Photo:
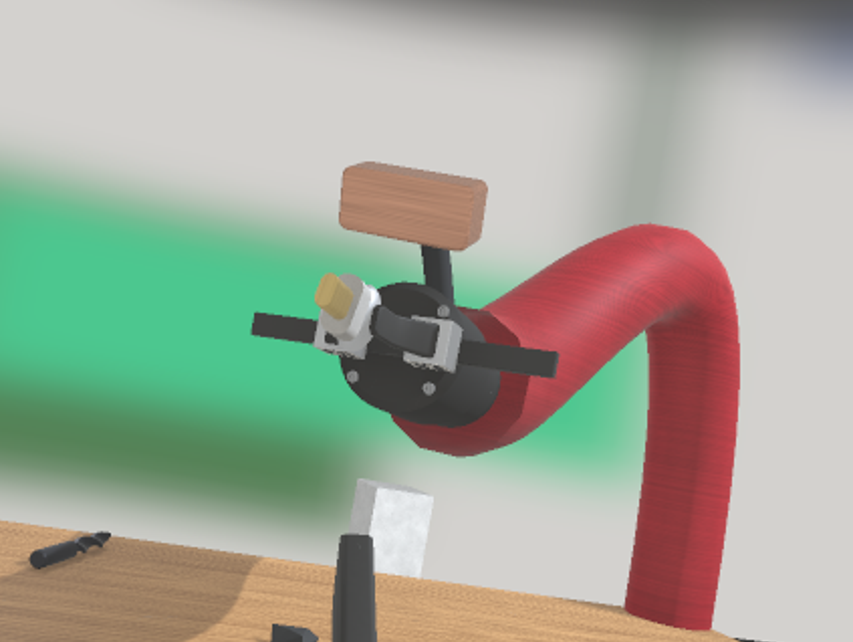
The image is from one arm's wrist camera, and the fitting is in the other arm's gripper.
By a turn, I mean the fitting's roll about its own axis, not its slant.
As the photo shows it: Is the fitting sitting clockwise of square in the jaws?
yes
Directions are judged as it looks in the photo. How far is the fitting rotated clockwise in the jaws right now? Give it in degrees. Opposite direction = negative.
10.2
